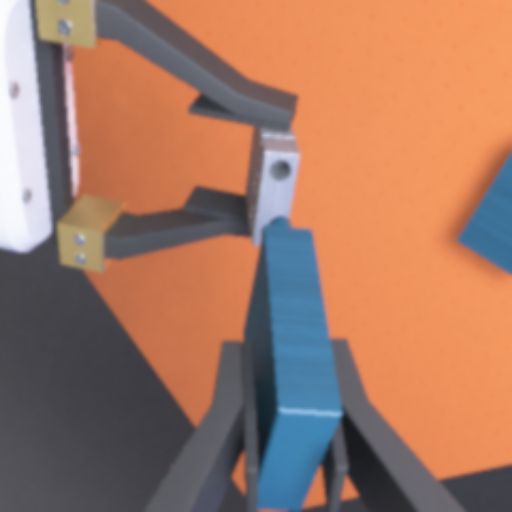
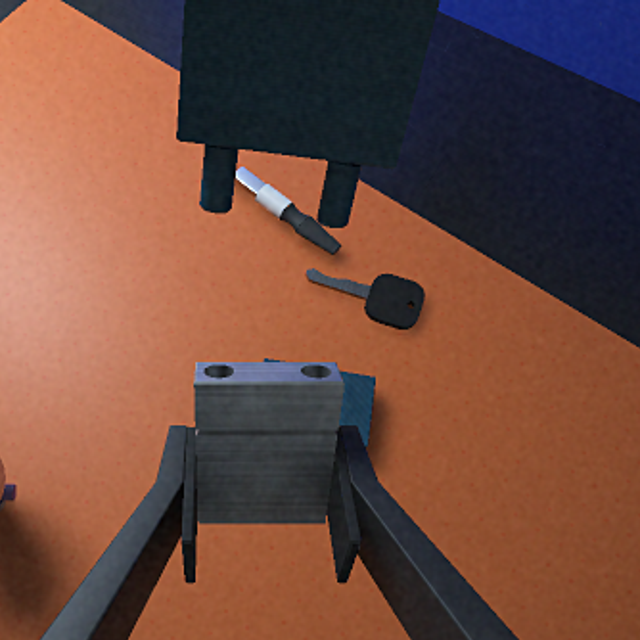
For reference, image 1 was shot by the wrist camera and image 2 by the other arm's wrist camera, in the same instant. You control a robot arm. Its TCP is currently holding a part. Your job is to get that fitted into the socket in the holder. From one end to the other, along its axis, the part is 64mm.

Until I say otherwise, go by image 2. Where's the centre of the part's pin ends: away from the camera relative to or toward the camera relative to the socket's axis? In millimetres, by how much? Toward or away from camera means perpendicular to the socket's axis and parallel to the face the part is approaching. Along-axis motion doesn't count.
toward, 3.7 mm
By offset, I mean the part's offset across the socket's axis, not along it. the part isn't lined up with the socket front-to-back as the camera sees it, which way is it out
forward, toward the camera
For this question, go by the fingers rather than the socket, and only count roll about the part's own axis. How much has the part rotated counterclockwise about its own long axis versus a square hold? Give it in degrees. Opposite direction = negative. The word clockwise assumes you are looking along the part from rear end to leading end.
-8
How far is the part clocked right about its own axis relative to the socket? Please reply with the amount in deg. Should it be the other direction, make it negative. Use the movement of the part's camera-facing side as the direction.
-1
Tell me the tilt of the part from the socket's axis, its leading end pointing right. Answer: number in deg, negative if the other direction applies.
-7
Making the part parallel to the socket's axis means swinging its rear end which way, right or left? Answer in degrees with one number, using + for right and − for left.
-7
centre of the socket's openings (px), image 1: x=275, y=202
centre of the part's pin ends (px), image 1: x=272, y=256
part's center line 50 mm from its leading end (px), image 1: x=286, y=409
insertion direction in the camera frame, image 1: [-0.06, -0.66, 0.75]
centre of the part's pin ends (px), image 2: x=273, y=217
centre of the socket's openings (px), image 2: x=267, y=371
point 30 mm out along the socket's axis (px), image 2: x=275, y=219
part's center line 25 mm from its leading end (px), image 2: x=301, y=40
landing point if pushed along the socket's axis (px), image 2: x=265, y=379
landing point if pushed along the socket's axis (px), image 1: x=263, y=199
